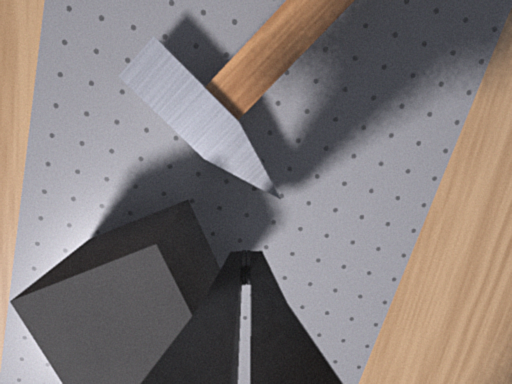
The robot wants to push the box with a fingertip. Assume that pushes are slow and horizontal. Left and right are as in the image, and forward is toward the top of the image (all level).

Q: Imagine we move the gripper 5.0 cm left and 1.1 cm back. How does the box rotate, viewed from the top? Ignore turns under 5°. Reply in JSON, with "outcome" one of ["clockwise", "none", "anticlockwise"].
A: {"outcome": "anticlockwise"}
